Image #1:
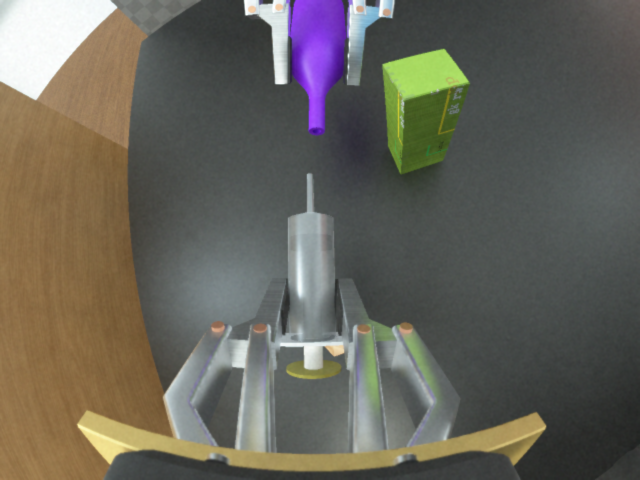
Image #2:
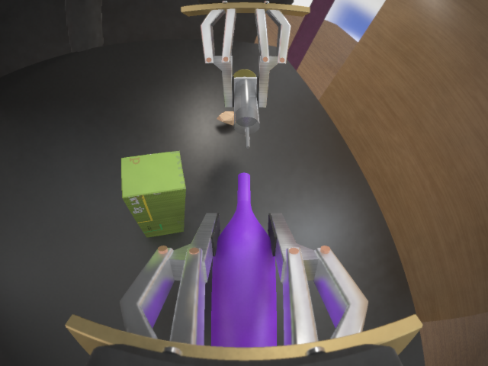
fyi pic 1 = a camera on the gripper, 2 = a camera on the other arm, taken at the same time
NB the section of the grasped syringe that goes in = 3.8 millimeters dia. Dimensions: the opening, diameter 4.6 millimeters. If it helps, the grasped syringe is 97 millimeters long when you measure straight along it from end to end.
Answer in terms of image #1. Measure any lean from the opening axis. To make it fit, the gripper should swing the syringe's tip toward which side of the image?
Right
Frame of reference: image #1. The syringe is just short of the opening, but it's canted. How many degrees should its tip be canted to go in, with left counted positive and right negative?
-2°
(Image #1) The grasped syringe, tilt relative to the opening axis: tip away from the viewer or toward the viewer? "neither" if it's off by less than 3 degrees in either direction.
neither
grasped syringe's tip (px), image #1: [310, 174]
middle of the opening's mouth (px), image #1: [316, 131]
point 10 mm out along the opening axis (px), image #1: [316, 147]
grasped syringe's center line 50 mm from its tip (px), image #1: [311, 274]
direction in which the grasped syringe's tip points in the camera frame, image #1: [-0.02, -0.99, 0.15]
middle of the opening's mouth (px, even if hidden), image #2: [244, 175]
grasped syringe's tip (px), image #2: [247, 147]
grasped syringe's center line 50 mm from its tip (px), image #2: [245, 106]
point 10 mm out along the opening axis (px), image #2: [244, 164]
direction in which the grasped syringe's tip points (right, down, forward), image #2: [0.03, 0.87, -0.49]
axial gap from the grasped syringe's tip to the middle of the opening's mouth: 25.8 mm
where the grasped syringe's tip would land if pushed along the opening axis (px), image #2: [248, 175]
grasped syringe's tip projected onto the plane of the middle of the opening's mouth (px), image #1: [311, 130]
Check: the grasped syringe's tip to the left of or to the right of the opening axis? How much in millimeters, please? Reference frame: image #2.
right, 3.1 mm
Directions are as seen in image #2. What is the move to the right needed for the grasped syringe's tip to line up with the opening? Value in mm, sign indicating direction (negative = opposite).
-3.1
